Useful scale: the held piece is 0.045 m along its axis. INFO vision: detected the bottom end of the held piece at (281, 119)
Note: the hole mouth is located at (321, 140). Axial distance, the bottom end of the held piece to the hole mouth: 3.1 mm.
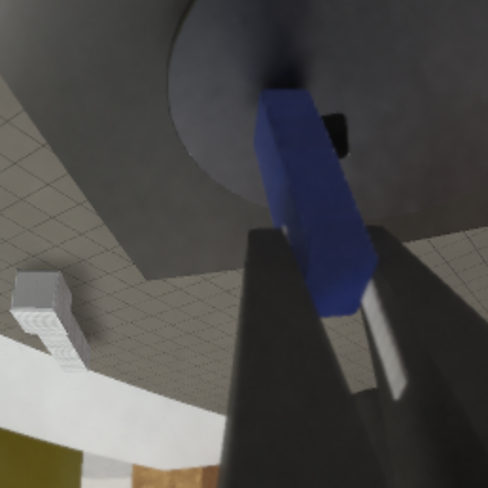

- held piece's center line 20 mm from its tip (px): (302, 182)
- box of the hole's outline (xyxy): [290, 112, 350, 165]
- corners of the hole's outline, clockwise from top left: (290, 122), (344, 112), (350, 156), (299, 165)
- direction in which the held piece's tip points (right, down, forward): [-0.04, -0.60, 0.80]
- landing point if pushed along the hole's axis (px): (279, 108)
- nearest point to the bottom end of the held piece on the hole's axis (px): (323, 151)
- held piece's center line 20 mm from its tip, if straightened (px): (291, 198)
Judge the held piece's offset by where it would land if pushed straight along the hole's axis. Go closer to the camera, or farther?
Farther.
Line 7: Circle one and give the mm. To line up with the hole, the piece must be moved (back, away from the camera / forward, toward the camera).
Back, away from the camera, 12.7 mm
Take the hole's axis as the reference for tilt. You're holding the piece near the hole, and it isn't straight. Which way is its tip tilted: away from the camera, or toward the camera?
away
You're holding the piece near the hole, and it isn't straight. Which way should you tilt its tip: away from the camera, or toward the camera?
toward
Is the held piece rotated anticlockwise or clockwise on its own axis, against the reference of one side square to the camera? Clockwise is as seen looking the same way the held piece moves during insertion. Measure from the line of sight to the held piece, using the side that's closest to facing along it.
clockwise
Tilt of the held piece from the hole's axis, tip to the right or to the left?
left
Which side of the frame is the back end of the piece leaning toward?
Right
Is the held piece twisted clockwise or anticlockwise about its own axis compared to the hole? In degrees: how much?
clockwise, 19°
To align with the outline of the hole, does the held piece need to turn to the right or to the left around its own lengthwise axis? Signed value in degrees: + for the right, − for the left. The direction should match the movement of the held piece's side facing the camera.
-19
